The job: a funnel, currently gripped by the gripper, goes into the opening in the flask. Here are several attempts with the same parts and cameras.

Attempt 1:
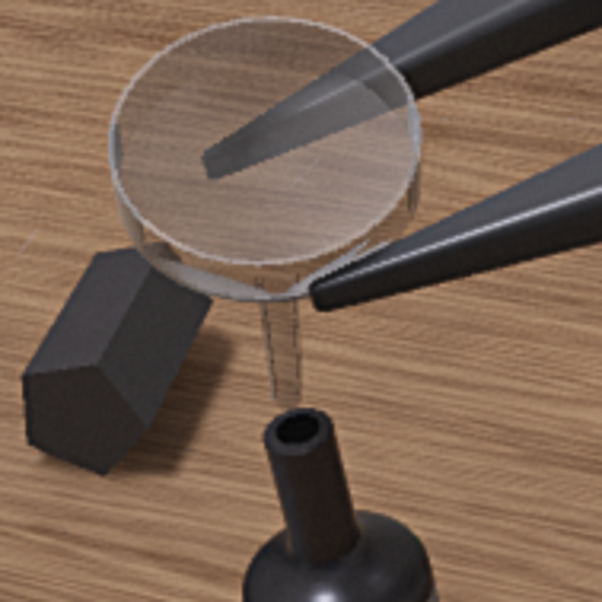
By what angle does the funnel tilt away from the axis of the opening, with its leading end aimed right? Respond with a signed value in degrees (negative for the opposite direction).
-5
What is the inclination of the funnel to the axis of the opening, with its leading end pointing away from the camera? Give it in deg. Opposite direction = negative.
21
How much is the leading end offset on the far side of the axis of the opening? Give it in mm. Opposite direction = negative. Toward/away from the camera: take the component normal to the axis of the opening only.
2
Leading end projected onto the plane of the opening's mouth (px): x=294, y=424

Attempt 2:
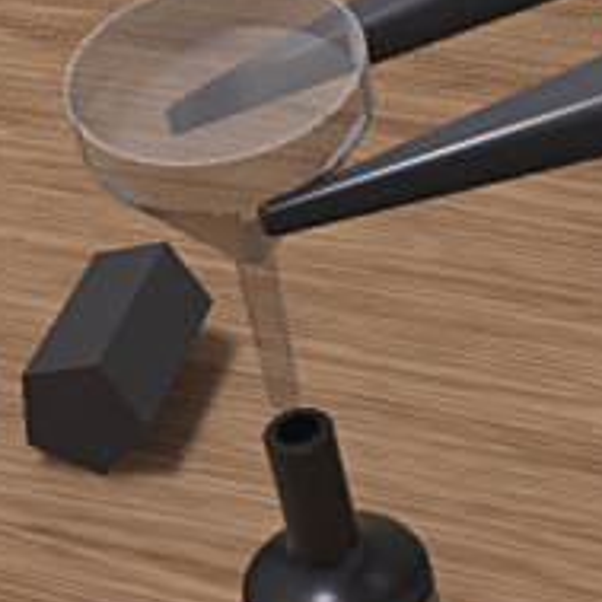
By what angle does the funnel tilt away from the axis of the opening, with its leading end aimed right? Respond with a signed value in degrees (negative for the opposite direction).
-2
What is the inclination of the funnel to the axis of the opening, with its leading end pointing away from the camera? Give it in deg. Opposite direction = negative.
7
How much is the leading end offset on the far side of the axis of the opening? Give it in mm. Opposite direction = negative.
-1
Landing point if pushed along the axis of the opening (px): x=294, y=435

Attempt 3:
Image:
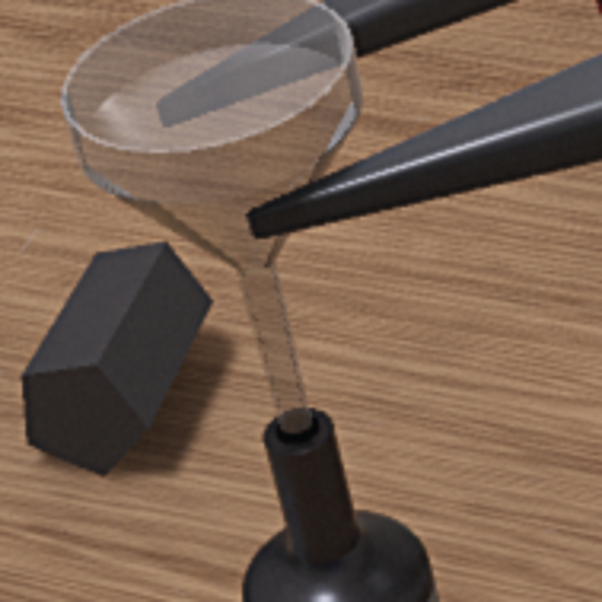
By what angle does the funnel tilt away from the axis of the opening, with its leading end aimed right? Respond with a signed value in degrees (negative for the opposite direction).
0
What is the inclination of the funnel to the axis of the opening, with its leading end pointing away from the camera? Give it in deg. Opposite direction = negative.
0
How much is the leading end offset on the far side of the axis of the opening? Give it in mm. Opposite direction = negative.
0
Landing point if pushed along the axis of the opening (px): x=297, y=429

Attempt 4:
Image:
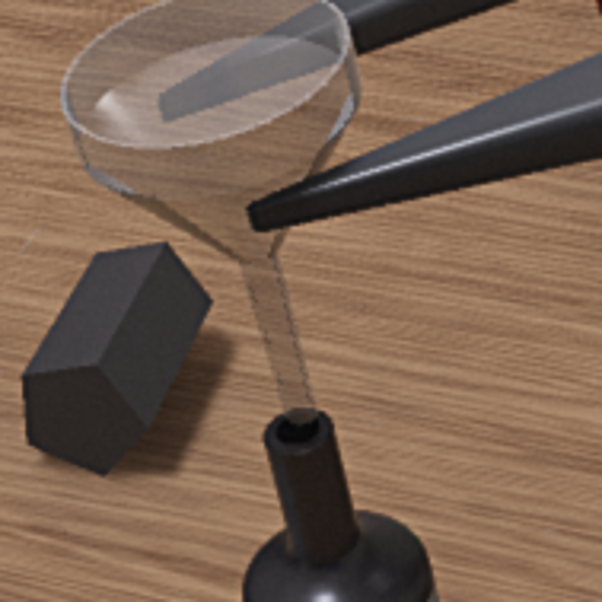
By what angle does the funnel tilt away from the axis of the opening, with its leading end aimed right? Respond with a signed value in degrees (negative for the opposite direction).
1
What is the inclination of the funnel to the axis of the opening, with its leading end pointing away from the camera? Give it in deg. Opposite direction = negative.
0
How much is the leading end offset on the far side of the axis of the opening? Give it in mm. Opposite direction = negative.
1
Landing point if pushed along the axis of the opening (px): x=304, y=423

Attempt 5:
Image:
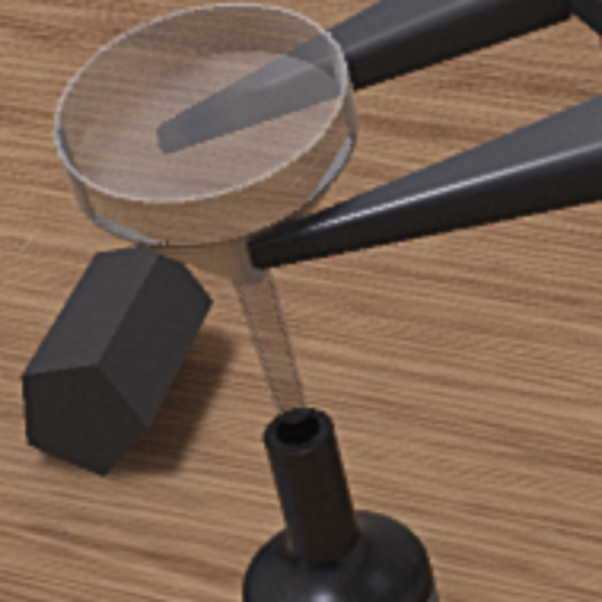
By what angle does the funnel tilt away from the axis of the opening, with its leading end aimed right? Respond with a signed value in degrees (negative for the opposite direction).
2
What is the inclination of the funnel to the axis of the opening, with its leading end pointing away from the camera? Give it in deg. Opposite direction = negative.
8
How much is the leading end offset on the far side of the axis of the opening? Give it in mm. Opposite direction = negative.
4
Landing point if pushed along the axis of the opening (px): x=294, y=415

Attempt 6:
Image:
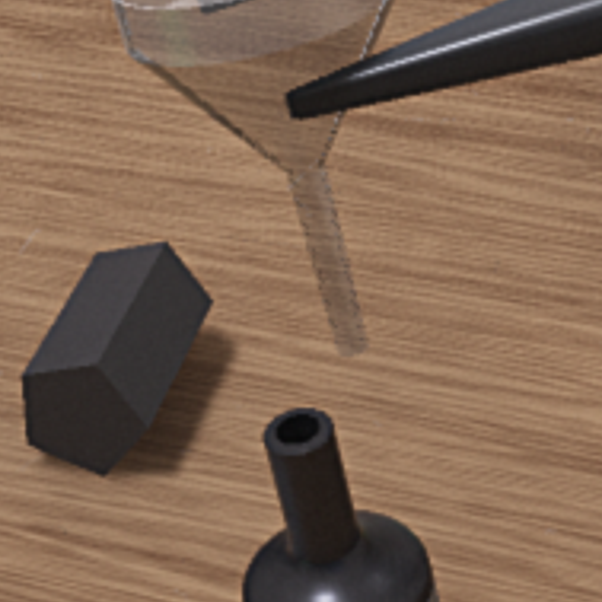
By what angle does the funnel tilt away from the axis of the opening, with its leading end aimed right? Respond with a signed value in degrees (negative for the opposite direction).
1
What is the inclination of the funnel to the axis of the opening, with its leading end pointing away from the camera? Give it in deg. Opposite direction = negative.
-12
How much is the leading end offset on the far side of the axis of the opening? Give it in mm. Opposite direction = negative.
3
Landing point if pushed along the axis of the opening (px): x=365, y=402

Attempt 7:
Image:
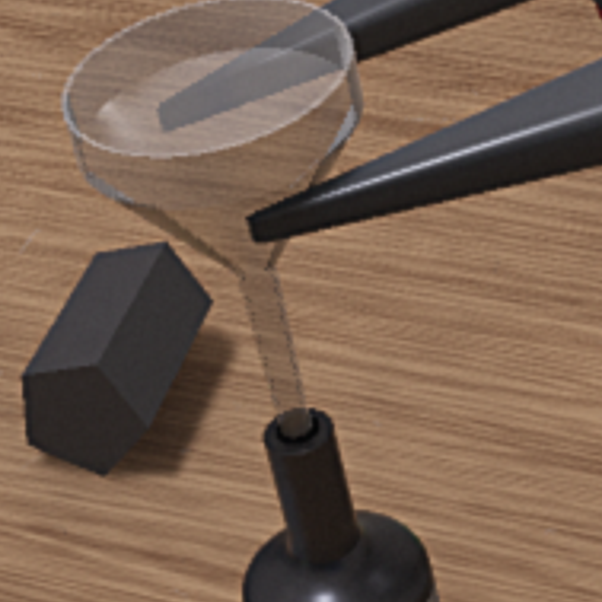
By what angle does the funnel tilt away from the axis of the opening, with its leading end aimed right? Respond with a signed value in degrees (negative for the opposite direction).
0
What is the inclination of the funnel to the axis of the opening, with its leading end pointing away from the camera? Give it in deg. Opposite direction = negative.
0
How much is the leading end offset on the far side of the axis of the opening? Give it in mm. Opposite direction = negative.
0
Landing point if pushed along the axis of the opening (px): x=296, y=429

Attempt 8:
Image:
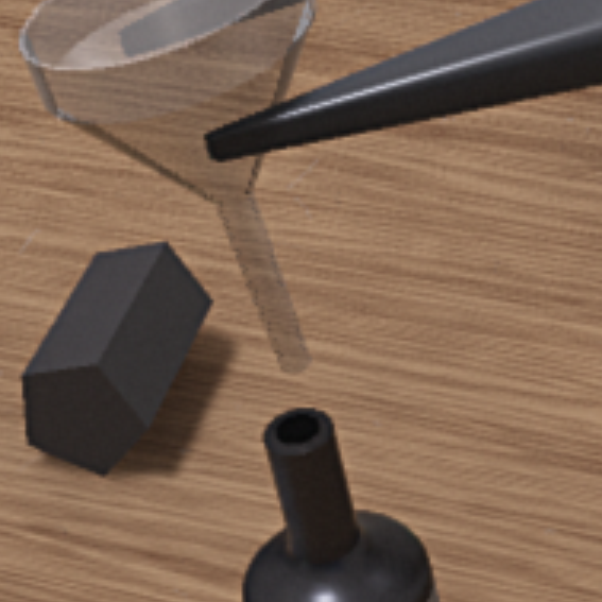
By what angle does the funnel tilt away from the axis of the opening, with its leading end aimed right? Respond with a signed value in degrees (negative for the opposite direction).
6
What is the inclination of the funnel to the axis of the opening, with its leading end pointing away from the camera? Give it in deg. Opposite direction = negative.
-6
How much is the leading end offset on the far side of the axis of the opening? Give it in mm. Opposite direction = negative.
2
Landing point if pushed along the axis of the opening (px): x=310, y=418
